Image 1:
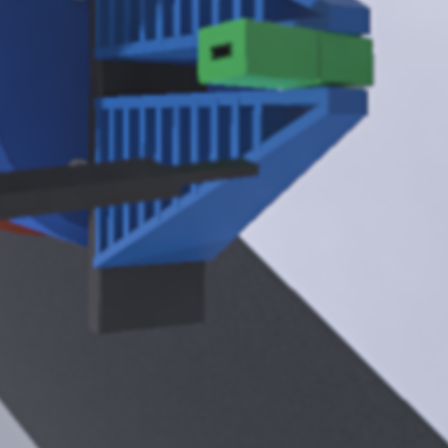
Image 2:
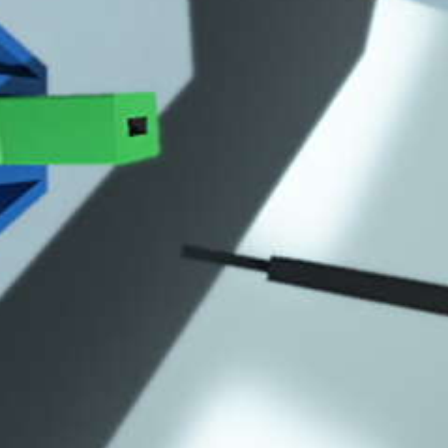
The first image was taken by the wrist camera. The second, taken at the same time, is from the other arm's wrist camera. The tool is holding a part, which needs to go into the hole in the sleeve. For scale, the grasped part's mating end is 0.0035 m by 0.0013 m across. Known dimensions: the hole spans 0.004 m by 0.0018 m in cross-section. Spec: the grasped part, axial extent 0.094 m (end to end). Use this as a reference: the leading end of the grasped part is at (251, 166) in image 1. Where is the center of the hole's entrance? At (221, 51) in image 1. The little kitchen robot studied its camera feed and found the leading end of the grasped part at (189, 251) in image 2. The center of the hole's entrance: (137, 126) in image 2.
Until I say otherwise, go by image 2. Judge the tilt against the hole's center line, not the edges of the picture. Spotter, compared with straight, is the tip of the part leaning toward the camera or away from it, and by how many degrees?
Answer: Away from the camera, 8°

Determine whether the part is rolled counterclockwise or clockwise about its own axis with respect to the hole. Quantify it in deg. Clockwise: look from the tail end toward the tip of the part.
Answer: Clockwise, 17 degrees

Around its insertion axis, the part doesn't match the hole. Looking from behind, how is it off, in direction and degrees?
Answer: Clockwise by 17°

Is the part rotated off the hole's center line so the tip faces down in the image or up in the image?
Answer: Up

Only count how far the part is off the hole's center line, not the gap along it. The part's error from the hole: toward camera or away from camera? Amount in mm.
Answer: Away from camera, 9.2 mm.

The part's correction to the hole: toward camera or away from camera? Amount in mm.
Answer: Toward camera, 9.2 mm.

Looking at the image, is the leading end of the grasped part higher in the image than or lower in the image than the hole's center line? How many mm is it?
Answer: Lower, 12.7 mm
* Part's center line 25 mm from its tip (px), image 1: (38, 191)
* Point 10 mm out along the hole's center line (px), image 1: (153, 43)
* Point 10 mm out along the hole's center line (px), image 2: (235, 124)
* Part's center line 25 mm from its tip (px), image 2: (417, 294)
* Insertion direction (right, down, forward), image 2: [-0.97, 0.01, 0.24]
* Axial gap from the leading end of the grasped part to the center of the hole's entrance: 1.8 mm
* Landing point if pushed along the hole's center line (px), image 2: (174, 251)
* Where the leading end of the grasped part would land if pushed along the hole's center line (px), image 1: (262, 166)
